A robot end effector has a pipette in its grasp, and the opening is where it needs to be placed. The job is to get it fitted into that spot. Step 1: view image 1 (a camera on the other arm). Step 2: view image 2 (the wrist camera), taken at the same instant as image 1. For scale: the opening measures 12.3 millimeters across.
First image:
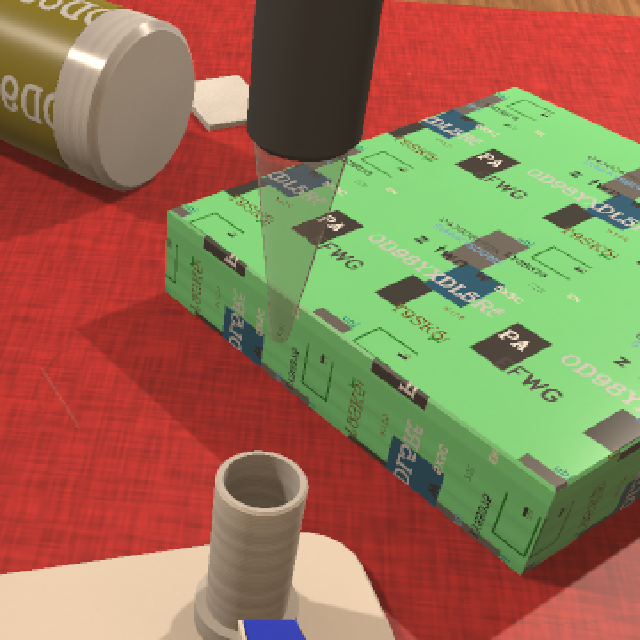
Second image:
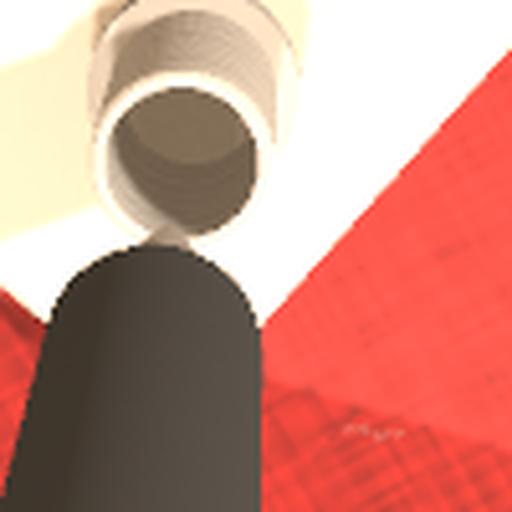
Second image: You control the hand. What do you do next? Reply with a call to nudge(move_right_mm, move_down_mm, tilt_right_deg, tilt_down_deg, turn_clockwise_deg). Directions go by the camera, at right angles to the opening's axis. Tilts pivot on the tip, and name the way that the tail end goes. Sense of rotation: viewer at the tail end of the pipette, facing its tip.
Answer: nudge(0.0, 0.1, 0, 0, 0)
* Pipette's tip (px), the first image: (279,337)
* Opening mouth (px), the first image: (261,480)
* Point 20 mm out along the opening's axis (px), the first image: (274,380)
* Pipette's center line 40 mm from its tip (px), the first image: (314,41)
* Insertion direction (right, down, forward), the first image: [-0.02, 0.69, 0.72]
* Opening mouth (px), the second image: (181,163)
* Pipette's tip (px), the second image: (168,241)
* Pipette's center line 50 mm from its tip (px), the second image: (140,442)
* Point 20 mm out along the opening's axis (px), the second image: (172,219)
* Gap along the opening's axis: 27.7 mm
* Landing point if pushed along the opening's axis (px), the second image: (181,161)
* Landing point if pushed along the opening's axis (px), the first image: (261,481)
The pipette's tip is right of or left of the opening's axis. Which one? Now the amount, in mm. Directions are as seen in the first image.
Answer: Left, 0.1 mm
